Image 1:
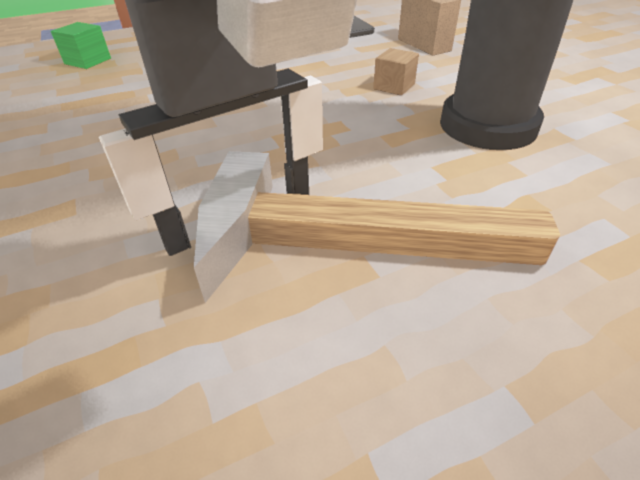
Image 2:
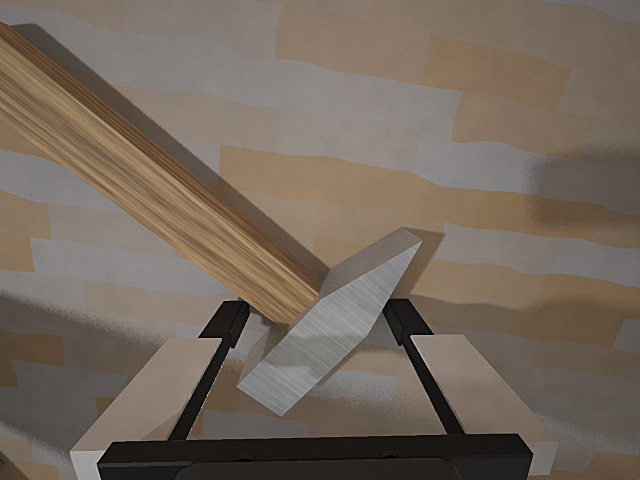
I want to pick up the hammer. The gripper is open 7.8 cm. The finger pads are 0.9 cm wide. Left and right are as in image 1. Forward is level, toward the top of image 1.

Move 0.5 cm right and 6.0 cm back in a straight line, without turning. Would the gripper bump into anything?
Yes
